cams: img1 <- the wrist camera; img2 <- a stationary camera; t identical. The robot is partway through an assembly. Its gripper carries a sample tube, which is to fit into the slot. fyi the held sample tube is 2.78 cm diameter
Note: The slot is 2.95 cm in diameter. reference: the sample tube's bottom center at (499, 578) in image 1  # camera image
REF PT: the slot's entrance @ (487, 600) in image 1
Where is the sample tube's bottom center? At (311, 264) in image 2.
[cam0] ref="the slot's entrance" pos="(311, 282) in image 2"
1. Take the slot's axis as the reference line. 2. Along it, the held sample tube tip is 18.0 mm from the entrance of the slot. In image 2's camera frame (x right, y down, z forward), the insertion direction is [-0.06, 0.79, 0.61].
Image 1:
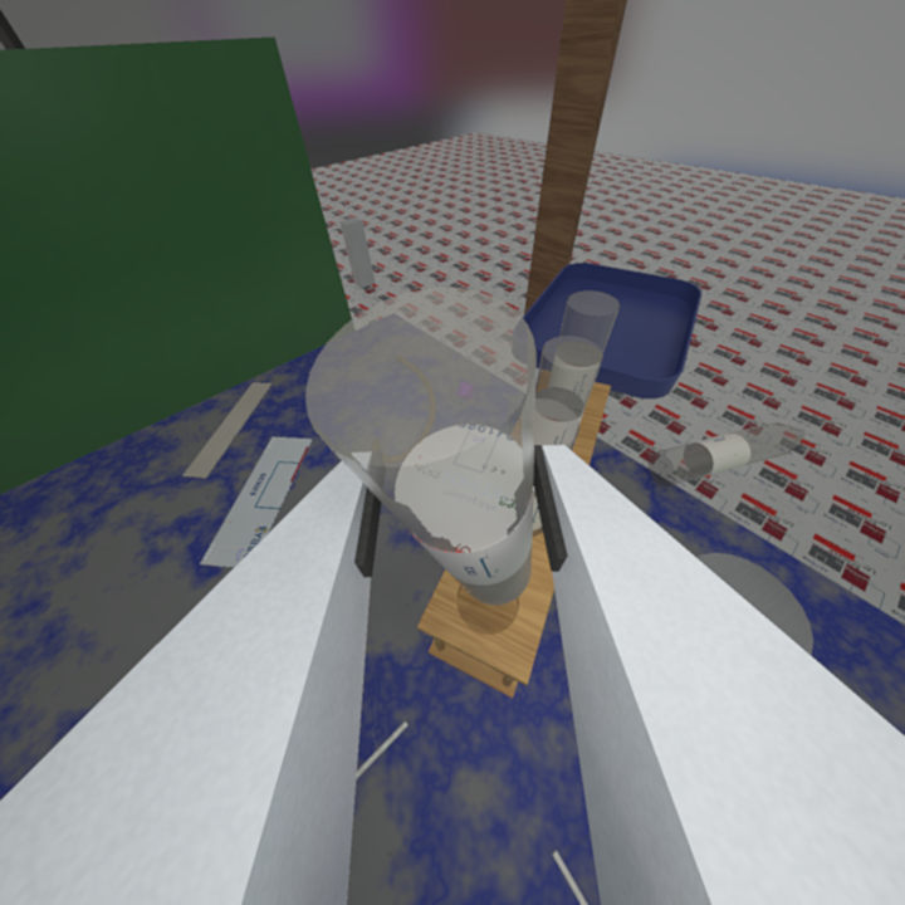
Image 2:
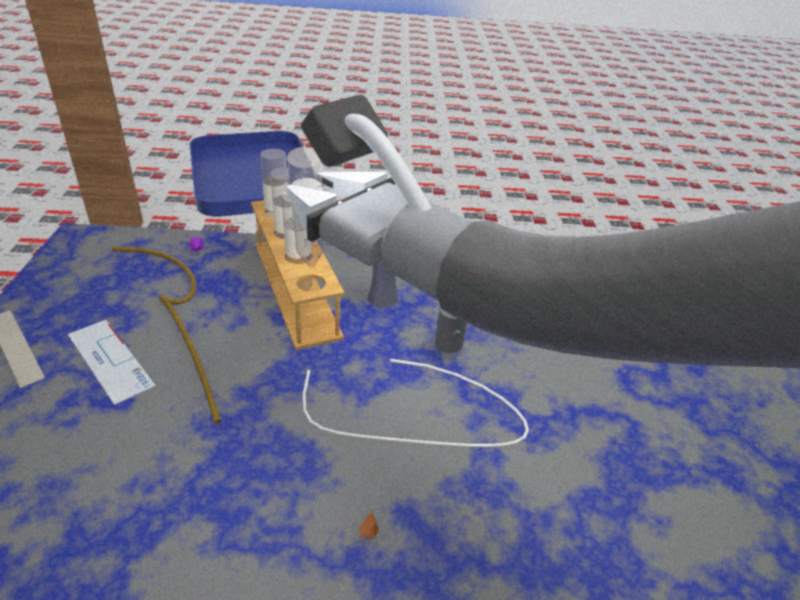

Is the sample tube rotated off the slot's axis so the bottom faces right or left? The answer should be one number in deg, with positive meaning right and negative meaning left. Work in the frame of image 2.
+1

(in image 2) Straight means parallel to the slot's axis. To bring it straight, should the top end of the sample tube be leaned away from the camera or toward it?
Lean it 13 degrees away from the camera.

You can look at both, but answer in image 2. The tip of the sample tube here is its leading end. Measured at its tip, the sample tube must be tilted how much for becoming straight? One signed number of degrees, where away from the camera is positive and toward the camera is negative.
-13°

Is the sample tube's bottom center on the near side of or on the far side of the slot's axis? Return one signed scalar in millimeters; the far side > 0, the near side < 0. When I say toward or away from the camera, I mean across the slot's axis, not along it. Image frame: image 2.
+6.0

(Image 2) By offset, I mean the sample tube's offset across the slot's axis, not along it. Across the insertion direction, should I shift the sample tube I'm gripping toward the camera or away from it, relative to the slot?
I should shift it toward the camera.
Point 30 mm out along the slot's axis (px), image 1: (490, 577)
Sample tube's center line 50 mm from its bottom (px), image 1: (487, 548)
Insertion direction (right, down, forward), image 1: [0.03, 0.63, 0.77]
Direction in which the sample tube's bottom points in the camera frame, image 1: [0.19, 0.50, 0.85]
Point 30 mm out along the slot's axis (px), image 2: (310, 258)
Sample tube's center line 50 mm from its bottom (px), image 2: (309, 228)
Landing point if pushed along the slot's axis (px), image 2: (312, 279)
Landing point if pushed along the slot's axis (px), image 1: (496, 591)

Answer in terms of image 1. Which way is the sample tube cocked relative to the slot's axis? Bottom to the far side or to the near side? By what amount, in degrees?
Far side, 11°
